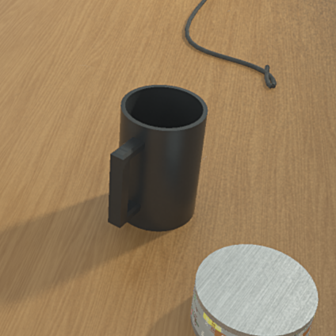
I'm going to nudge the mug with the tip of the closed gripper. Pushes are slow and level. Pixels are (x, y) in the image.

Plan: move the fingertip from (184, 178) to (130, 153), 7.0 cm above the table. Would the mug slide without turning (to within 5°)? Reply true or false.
false
